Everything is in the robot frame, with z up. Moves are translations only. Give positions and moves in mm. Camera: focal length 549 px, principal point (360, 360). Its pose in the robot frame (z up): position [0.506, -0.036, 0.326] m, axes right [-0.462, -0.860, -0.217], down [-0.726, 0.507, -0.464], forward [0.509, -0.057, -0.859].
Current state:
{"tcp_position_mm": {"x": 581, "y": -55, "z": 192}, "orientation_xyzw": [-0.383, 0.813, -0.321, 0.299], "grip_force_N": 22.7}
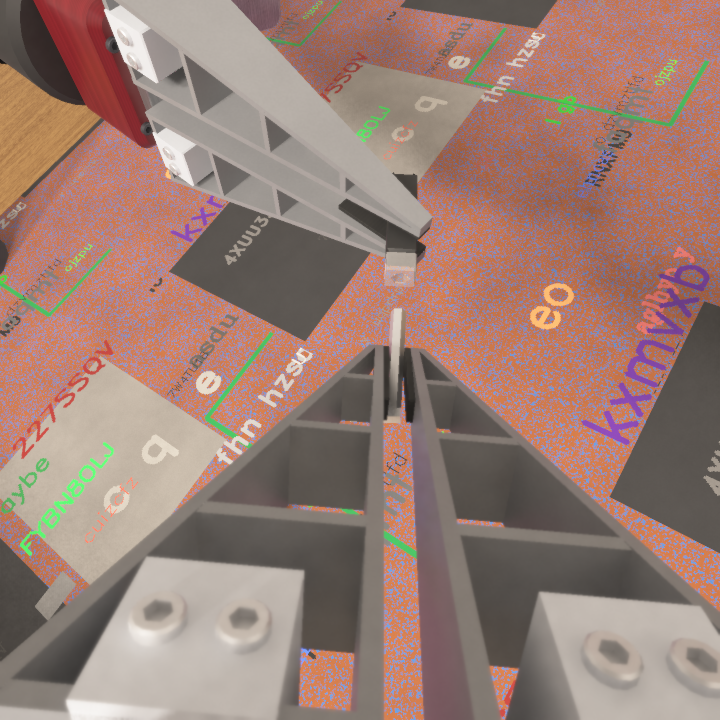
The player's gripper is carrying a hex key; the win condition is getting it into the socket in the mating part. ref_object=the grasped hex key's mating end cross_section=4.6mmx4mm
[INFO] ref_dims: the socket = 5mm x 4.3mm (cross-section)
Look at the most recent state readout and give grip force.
22.7 N
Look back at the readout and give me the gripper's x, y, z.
{"x": 581, "y": -55, "z": 192}
